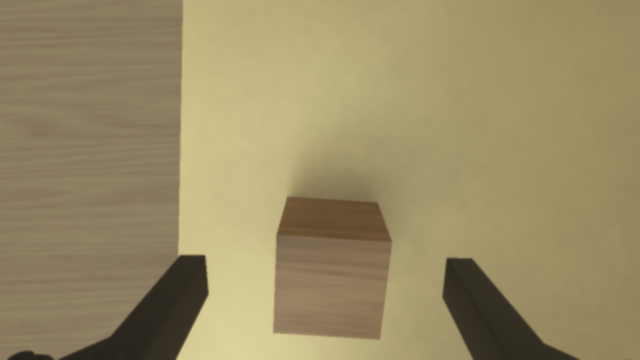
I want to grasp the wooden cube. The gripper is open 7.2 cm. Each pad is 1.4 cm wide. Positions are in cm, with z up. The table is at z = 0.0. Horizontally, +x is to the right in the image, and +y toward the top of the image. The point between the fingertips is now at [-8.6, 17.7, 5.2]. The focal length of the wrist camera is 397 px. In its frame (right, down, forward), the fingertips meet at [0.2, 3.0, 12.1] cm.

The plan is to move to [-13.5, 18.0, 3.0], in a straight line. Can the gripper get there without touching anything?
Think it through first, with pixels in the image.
Path of the gripper's tip: [325, 276] to [187, 235]
Height above the table: 5.2 cm to 3.0 cm
After 3.4 cm, a finger hits the wooden cube at [340, 268].
Answer: No
